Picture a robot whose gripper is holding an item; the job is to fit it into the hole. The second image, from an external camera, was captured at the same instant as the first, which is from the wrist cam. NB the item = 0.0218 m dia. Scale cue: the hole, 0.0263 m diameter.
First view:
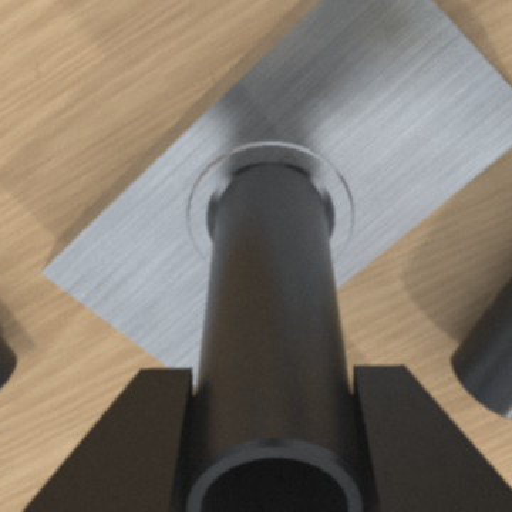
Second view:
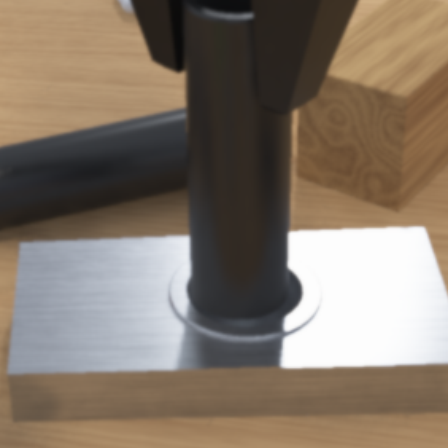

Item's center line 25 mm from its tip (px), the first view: (271, 284)
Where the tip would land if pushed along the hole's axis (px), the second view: (239, 292)
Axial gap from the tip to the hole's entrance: 1 mm
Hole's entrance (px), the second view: (244, 289)
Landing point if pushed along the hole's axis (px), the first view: (271, 212)
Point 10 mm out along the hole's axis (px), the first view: (271, 245)
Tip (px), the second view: (239, 288)
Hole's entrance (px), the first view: (270, 219)

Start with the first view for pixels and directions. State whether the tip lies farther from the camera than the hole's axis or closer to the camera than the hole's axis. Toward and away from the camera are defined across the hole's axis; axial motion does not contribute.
Closer
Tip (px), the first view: (271, 214)
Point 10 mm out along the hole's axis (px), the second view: (244, 253)

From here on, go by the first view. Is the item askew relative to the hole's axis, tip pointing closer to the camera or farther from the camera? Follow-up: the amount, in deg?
0°

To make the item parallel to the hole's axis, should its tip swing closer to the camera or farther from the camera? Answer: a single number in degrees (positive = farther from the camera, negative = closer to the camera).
0
